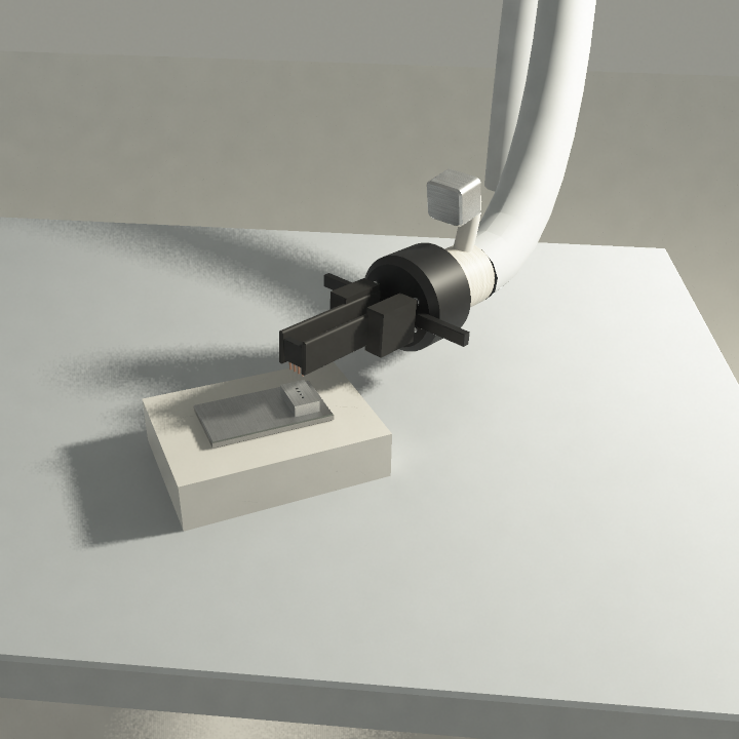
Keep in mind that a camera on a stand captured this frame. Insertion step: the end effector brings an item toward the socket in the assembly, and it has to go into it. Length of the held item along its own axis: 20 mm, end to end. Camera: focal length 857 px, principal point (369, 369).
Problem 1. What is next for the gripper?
Roll the item 23.9° clockwise, as seen from its rear end. Move the item 1.2 mm to the right and 3.4 mm nearer to the camera. Then push it straight in.
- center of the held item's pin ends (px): (296, 372)
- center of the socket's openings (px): (299, 392)
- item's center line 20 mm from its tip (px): (295, 342)
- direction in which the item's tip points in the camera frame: [-0.01, 0.86, 0.51]
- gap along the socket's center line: 12.0 mm
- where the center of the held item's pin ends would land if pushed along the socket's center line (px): (297, 389)
